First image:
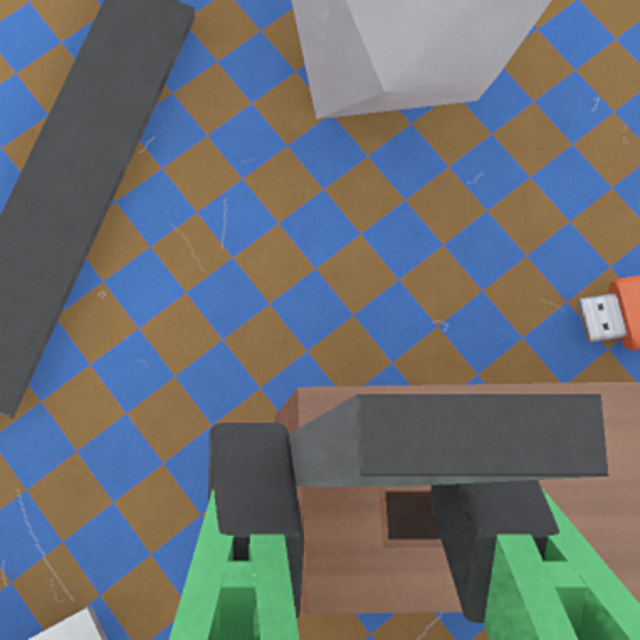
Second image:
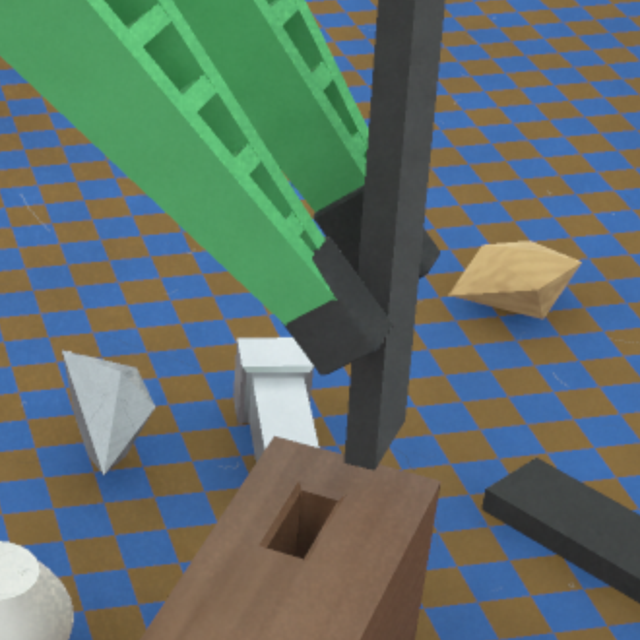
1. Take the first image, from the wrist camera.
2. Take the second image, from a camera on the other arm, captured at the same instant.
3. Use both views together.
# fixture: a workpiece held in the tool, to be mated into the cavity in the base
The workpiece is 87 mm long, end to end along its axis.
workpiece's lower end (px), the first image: x=332, y=465
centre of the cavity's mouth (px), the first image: x=451, y=514
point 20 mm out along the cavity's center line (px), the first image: x=487, y=509
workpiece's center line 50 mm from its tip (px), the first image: x=392, y=453
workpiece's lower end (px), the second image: x=375, y=442
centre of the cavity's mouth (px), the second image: x=303, y=519
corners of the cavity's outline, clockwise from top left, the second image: x=302, y=485, x=338, y=495, x=304, y=555, x=266, y=544
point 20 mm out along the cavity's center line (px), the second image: x=313, y=428
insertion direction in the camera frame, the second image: [0.02, 0.81, 0.59]
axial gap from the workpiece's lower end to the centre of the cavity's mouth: 0.007 m
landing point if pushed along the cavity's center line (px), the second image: x=370, y=474
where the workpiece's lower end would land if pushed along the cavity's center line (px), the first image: x=325, y=469

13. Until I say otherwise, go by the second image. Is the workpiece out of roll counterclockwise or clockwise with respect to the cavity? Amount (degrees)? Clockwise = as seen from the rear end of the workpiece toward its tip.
clockwise, 1 degree

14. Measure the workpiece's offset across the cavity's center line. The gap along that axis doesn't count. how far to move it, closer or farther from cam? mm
closer, 16 mm

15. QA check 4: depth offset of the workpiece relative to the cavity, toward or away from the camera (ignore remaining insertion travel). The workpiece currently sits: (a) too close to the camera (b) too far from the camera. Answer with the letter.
b

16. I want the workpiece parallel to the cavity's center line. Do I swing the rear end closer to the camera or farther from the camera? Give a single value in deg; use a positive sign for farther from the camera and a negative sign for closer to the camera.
-1

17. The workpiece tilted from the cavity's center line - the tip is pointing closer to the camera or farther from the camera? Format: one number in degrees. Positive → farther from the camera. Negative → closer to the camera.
-1
